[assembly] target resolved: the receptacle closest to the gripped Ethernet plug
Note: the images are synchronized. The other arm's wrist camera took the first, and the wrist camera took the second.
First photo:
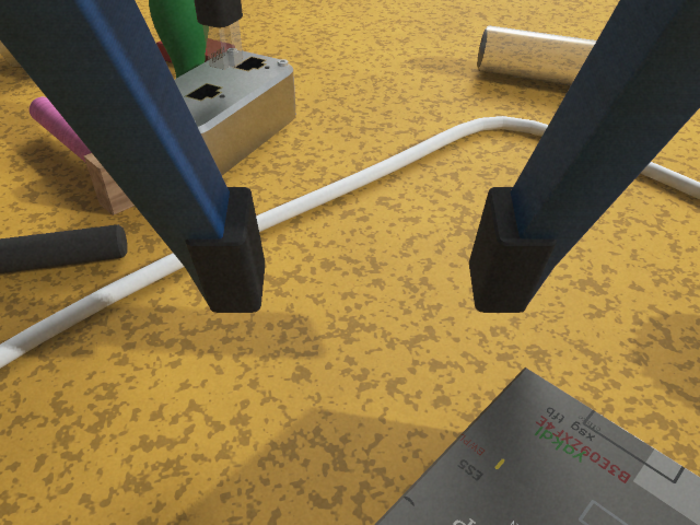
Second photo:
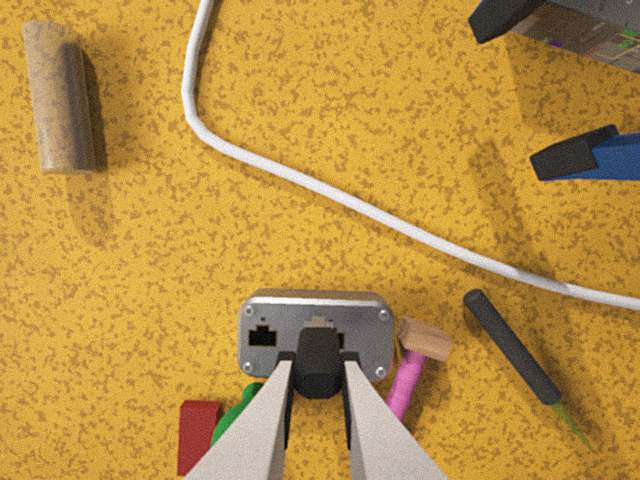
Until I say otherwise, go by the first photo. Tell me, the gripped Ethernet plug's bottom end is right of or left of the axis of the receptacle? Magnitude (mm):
10 mm right
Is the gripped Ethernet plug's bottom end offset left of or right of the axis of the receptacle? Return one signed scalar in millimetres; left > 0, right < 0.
-10
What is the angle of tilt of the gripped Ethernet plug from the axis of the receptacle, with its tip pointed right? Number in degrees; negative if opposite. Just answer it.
1
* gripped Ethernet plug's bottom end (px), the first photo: (226, 62)
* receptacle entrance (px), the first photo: (203, 91)
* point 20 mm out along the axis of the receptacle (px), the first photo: (195, 38)
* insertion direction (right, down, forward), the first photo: [0.00, 0.75, 0.66]
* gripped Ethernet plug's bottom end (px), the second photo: (318, 329)
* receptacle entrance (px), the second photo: (330, 340)
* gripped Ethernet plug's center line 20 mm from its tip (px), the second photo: (318, 347)
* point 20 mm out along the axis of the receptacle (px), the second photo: (331, 358)
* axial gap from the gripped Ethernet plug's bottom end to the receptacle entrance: 11 mm
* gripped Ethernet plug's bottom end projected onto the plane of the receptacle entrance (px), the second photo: (318, 321)
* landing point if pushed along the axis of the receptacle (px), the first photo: (230, 91)
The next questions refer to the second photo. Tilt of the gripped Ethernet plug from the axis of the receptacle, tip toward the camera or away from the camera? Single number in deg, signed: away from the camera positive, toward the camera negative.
-1
